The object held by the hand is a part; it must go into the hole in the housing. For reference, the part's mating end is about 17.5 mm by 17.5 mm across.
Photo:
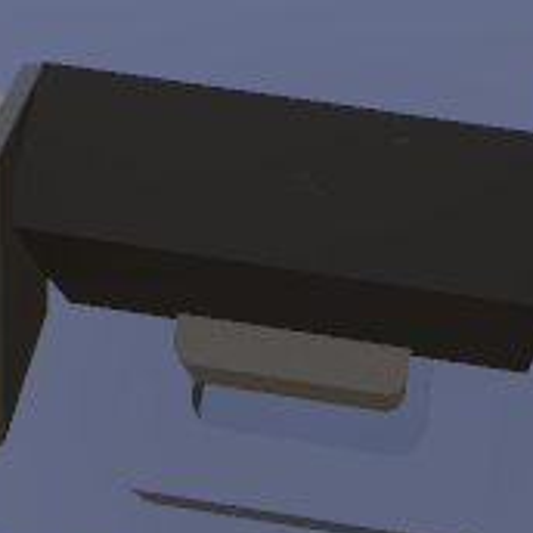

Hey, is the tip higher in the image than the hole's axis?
yes

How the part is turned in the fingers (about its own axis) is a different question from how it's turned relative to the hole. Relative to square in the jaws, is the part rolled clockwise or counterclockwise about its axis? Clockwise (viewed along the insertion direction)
clockwise

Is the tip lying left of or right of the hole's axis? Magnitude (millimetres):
left, 0.8 mm
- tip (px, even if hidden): [310, 285]
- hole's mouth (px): [321, 319]
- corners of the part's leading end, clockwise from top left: [228, 169], [424, 198], [397, 409], [189, 376]
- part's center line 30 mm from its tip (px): [295, 196]
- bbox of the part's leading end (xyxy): [189, 169, 424, 409]

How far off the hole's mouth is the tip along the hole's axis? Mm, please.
Unclear when looking along the axis: probably 1 to 16 mm. A look from the side would help.
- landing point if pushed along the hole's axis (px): [312, 299]
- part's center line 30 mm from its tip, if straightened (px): [295, 193]
